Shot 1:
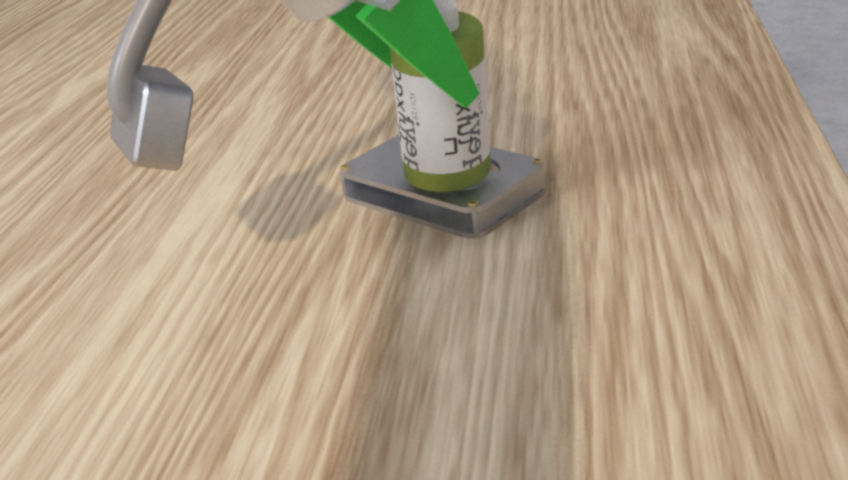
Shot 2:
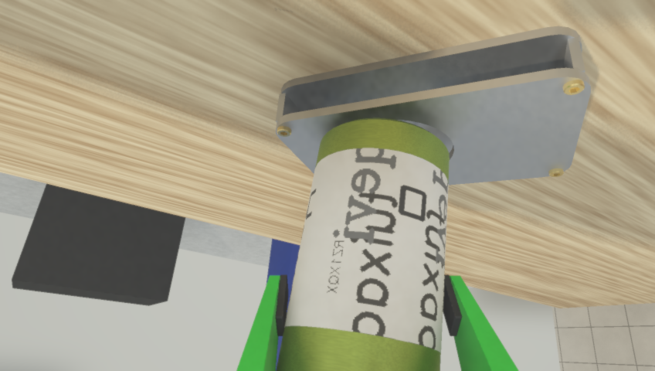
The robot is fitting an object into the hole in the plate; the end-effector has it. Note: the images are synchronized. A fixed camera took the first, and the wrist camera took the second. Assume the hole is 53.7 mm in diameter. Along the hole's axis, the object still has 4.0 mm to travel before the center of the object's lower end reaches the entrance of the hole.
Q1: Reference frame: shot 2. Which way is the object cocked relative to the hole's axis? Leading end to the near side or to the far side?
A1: far side
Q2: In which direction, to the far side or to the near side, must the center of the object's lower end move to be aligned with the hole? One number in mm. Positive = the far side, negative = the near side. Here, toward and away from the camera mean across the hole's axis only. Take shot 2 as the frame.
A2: 8
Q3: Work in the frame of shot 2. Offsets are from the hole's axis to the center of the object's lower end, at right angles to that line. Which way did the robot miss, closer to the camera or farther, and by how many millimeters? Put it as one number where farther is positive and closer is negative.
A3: -8 mm
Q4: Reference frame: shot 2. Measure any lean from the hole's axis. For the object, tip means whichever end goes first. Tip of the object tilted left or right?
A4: Right
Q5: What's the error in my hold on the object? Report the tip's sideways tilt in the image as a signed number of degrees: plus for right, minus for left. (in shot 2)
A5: 5°
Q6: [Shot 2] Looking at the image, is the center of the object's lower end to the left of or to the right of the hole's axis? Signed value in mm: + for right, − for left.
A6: -3
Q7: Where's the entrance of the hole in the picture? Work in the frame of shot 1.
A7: (456, 171)
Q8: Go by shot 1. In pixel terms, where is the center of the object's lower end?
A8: (447, 171)
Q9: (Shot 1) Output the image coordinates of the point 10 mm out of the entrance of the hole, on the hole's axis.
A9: (455, 157)
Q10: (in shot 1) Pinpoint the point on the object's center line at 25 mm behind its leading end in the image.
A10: (444, 134)
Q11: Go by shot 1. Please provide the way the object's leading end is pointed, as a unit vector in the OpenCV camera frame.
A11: [0.08, 0.83, 0.56]
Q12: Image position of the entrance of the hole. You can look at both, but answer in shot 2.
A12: (389, 153)
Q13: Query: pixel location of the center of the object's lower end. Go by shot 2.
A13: (383, 152)
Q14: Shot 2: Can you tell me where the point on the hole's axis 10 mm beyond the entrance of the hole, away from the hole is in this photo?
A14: (389, 174)
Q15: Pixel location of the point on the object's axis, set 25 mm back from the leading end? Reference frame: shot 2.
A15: (376, 207)
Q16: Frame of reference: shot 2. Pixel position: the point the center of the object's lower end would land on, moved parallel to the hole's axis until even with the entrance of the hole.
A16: (383, 143)
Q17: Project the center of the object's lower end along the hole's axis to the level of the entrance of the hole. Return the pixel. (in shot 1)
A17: (447, 177)
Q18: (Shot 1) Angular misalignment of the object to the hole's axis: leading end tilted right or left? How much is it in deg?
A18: 1° left
